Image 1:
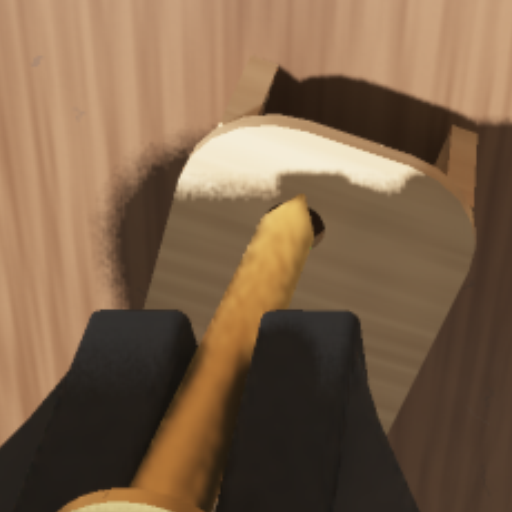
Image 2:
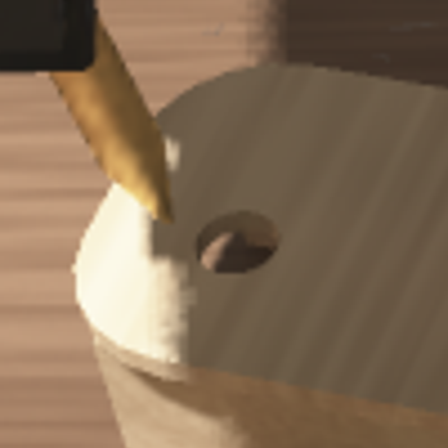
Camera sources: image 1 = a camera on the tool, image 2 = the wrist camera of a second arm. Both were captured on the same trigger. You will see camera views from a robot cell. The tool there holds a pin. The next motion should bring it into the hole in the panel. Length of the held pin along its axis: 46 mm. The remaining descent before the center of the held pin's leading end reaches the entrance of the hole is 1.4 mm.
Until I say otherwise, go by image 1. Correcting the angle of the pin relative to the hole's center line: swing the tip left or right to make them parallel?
left
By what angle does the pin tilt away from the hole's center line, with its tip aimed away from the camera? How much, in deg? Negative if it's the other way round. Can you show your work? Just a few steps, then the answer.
If it were straight, the pin would be seen about 37° from end-on
It's seen about 29° from end-on
Its back end leans 37 - 29 = 8° closer to the camera, so its tip points farther from the camera
=> 8
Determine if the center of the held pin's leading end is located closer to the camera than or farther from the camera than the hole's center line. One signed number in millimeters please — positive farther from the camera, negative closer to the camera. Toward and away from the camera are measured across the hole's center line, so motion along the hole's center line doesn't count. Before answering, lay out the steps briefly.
Image 1: tip at (301, 197), hole at (293, 227)
Image 2: tip at (168, 221), hole at (237, 242)
Let g be the gap along the axis, d the offset away from image 1's camera, and s the offset to the right in image 1
s ≈ -0.1 mm
In image 1 it looks -3.0 mm out along the axis: 0.63 g + 0.78 d = -3.0
In image 2 it looks 2.7 mm out along the axis: 0.7 g - 0.36 d + 0.62 s = 2.7
Solving: g = 1.4 mm, d = -5.0 mm
=> -5.0
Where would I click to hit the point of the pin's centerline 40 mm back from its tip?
(173, 494)
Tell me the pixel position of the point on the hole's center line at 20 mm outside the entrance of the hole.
(250, 373)
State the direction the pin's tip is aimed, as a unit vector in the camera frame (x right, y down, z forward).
[0.00, -0.42, 0.91]
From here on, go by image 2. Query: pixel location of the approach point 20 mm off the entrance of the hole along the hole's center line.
(183, 44)
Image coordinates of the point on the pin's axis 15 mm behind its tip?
(92, 79)
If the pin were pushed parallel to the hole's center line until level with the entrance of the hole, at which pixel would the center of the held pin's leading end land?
(172, 234)
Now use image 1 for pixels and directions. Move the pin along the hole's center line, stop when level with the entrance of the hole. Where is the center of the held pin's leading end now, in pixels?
(304, 188)
